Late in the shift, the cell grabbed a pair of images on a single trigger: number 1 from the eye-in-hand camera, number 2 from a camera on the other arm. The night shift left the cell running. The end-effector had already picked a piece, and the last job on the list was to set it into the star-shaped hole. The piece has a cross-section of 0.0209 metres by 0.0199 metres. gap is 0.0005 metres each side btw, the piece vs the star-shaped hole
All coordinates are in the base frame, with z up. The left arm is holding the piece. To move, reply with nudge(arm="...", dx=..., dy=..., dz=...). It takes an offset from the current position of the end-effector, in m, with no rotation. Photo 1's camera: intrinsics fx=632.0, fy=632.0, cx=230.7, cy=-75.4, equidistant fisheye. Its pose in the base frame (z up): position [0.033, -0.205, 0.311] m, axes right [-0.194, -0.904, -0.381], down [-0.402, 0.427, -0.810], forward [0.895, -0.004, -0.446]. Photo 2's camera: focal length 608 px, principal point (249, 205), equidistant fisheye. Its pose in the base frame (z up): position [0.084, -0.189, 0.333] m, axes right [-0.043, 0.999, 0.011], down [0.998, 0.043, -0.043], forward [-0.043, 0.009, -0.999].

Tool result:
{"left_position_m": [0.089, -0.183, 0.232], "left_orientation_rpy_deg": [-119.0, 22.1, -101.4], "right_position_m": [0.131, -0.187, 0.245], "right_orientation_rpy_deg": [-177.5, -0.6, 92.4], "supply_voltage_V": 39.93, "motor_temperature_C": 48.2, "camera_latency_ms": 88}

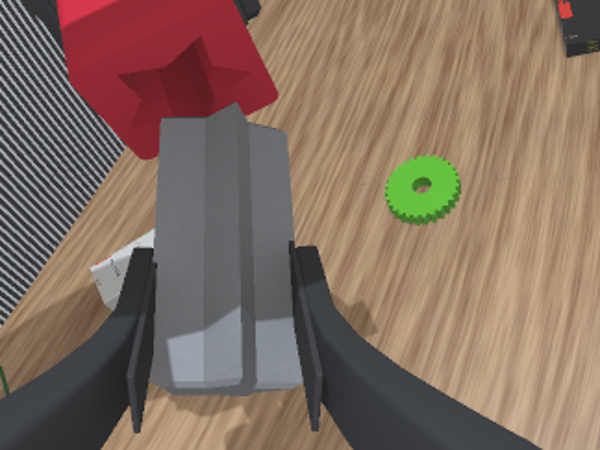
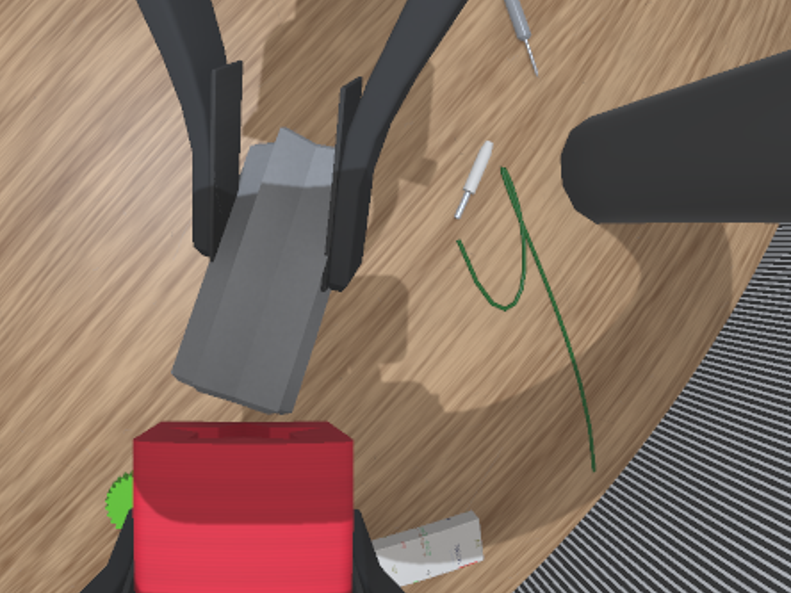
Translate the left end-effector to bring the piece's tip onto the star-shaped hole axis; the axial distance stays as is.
nudge(arm="left", dx=-0.002, dy=0.002, dz=0.009)
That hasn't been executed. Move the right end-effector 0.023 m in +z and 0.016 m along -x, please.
nudge(arm="right", dx=-0.016, dy=0.000, dz=0.023)
